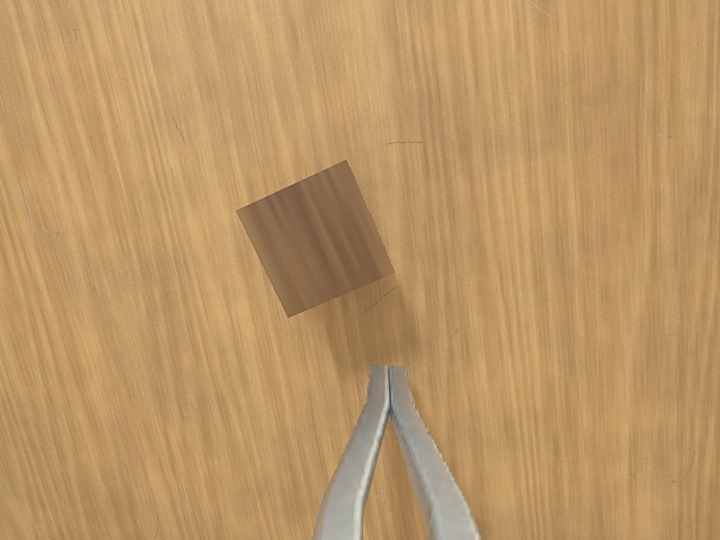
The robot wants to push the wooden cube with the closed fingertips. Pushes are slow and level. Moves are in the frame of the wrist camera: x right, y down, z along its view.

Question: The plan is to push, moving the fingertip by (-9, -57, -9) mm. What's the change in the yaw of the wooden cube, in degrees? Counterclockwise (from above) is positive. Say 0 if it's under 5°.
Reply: 28

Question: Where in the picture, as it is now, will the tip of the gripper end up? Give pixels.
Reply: (366, 236)

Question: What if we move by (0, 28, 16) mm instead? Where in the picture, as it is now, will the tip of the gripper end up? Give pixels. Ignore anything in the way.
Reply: (385, 424)
